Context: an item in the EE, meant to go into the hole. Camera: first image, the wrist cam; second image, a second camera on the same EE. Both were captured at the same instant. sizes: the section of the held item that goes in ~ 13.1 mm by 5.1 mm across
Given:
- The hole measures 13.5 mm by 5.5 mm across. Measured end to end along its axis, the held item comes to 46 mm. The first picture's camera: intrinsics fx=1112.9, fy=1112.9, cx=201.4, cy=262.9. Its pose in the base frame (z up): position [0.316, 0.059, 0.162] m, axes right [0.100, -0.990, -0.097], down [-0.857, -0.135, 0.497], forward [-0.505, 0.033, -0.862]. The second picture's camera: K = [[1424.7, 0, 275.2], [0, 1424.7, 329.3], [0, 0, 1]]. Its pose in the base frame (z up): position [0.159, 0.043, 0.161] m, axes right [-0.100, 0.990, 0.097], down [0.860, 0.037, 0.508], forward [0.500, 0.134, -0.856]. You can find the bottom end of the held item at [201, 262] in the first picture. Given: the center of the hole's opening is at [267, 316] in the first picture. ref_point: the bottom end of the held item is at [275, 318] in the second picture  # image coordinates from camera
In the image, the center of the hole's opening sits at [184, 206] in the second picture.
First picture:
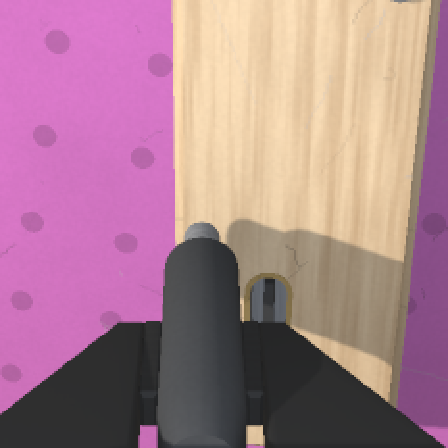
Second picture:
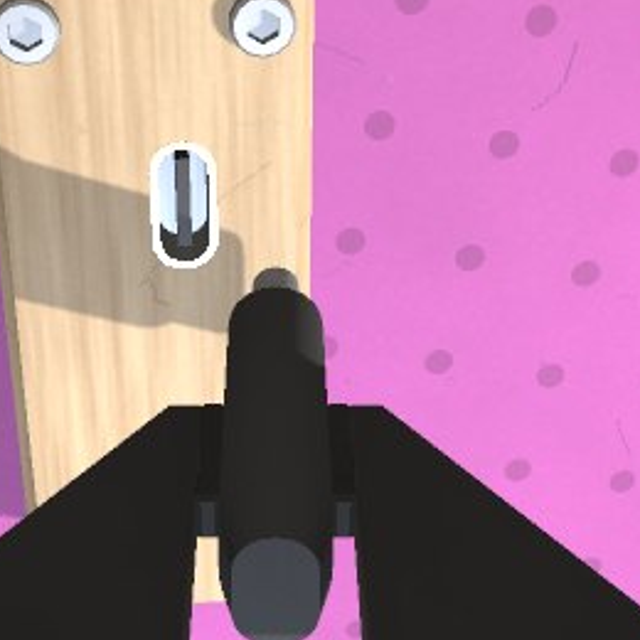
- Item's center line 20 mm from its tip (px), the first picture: [201, 341]
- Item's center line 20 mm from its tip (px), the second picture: [275, 419]
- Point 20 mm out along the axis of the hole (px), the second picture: [192, 296]
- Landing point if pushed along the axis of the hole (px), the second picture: [271, 296]
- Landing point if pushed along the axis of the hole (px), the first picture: [205, 245]
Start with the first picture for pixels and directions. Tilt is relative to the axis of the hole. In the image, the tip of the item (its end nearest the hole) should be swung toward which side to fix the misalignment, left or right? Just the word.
right
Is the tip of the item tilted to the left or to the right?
The tip is tilted to the left.
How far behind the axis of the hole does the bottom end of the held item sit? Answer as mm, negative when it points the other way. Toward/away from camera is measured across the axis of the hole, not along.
-11
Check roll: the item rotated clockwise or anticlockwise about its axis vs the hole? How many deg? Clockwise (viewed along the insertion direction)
0 degrees
